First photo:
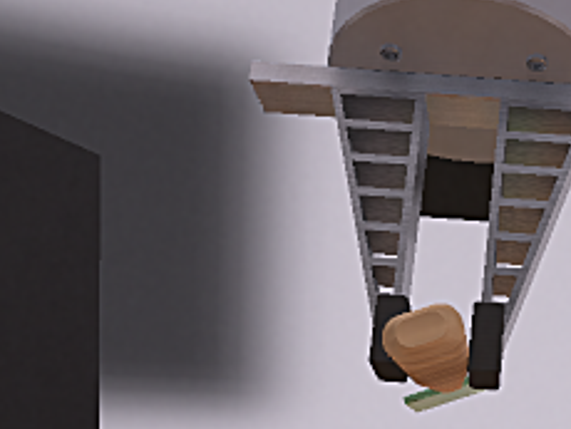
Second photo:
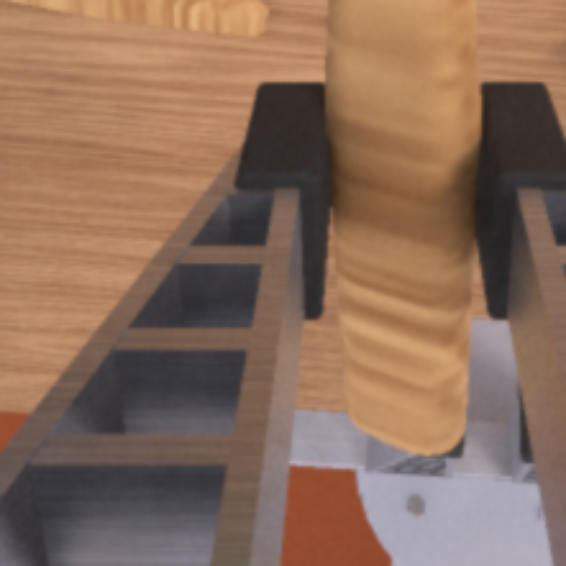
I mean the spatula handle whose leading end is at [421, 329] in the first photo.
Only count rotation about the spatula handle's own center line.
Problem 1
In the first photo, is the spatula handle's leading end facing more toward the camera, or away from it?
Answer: Toward

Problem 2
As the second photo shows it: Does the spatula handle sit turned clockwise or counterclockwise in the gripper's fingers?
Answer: Clockwise

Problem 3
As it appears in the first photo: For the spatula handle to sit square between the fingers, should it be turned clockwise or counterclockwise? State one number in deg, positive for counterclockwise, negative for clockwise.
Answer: -23
